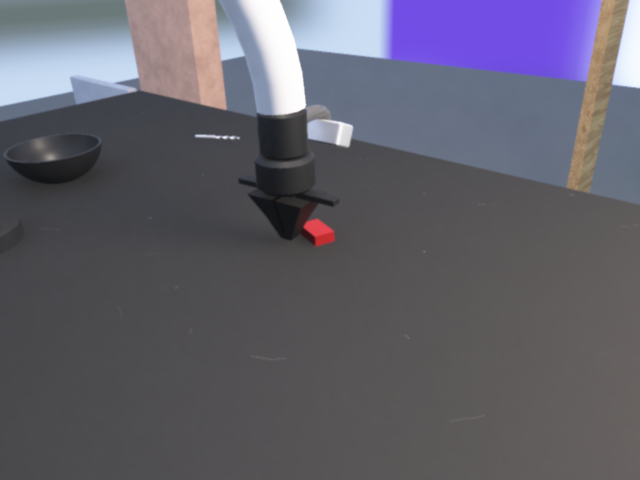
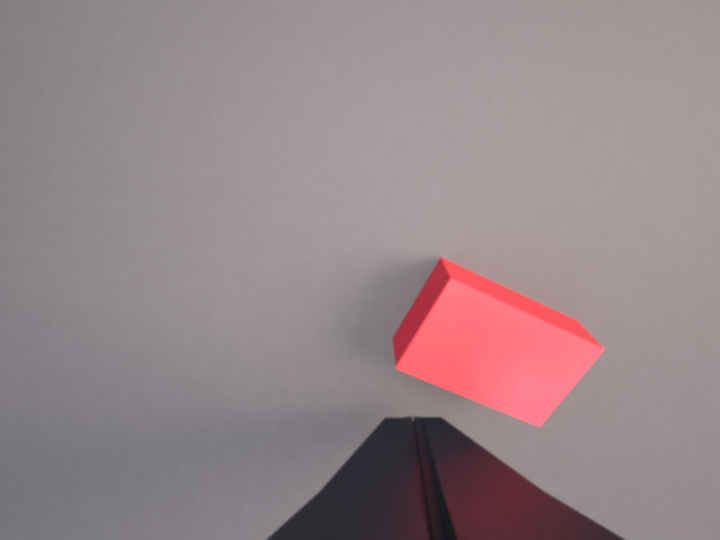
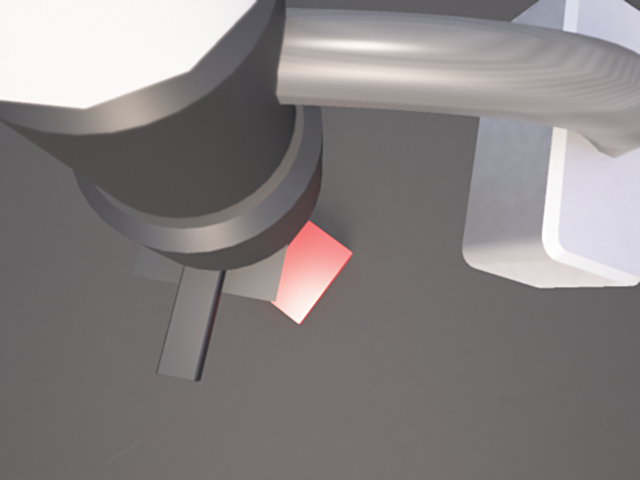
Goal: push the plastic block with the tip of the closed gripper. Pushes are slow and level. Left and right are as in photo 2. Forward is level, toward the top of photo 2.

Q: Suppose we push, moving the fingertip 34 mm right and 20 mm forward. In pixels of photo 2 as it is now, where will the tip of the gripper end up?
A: (581, 365)

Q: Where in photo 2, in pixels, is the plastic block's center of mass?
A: (490, 343)

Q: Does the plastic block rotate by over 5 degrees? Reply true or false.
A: true
